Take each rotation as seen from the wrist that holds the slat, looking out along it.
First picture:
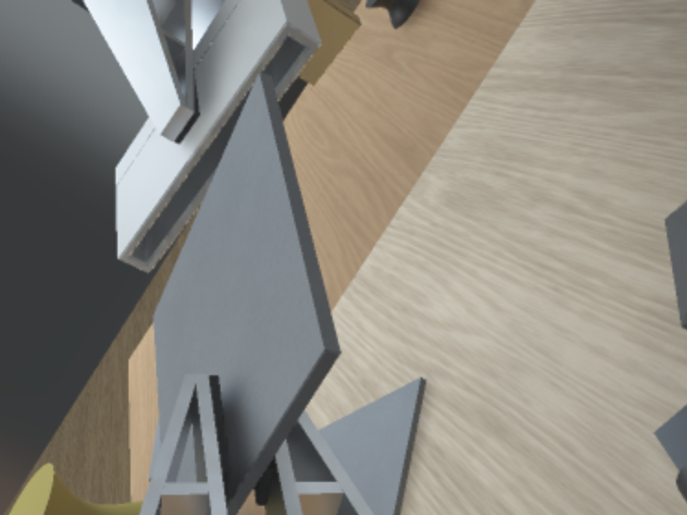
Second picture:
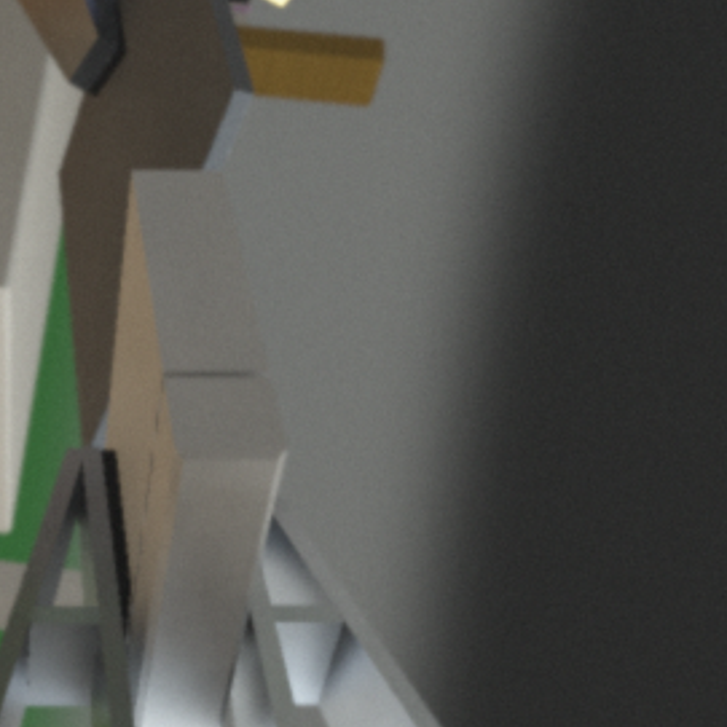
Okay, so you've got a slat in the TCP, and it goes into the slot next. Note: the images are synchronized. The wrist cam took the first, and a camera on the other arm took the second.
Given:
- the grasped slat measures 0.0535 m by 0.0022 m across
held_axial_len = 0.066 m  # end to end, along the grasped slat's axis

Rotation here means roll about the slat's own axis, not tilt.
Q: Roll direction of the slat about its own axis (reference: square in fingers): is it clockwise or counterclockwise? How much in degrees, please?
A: Clockwise, 17°
